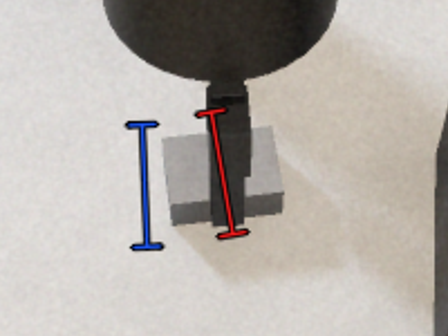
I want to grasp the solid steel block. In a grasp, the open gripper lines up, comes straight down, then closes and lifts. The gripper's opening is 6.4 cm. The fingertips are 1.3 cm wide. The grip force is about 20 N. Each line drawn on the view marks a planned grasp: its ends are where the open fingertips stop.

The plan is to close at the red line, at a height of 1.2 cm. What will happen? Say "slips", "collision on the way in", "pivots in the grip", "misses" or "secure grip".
secure grip
